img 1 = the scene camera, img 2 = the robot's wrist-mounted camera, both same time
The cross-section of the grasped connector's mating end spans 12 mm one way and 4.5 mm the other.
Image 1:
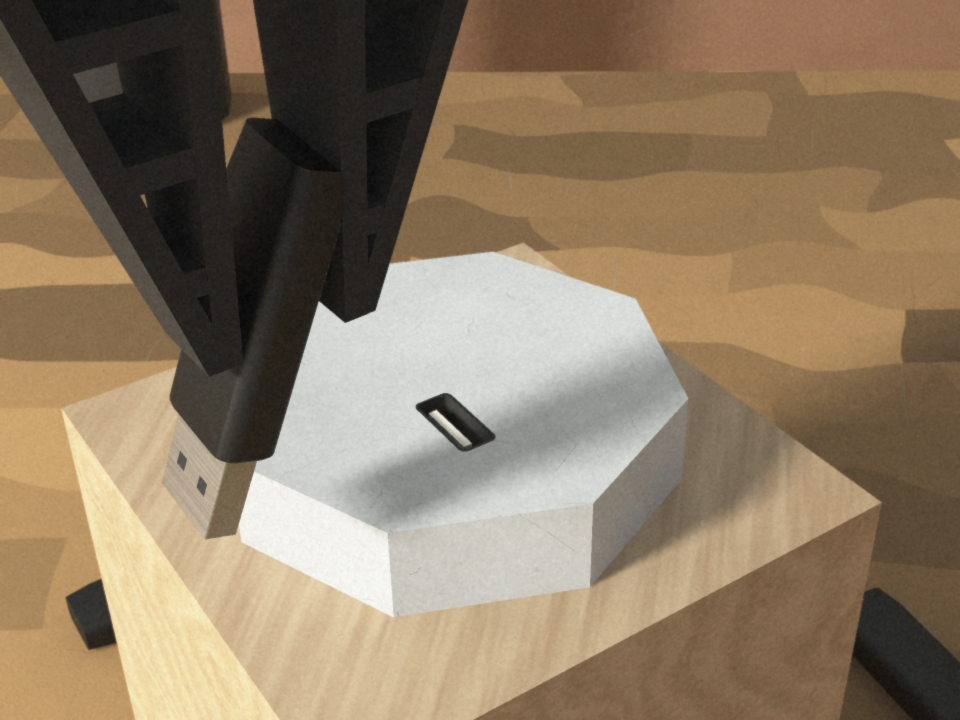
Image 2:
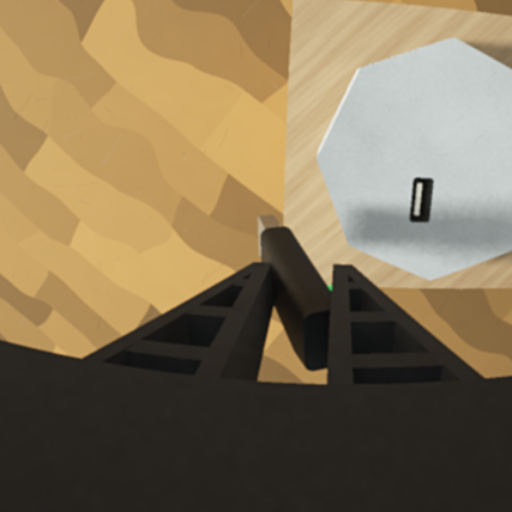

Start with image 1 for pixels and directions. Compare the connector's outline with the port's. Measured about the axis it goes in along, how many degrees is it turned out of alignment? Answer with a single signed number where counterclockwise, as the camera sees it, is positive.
+2.6 degrees
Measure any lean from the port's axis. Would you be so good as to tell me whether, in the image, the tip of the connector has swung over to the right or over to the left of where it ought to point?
It has swung 19.8° over to the left.
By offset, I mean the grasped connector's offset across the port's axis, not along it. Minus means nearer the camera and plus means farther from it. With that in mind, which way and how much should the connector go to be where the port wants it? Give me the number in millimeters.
+26.6 mm
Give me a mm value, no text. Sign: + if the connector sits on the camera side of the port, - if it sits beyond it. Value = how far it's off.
26.6
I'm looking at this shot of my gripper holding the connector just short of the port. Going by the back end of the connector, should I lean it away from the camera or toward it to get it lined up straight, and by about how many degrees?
Toward the camera, 6.1°
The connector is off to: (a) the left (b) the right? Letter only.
a
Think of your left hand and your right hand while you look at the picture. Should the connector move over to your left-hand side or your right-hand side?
It should move over to the right-hand side.
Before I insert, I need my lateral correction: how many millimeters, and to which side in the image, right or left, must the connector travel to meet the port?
35.1 mm, right
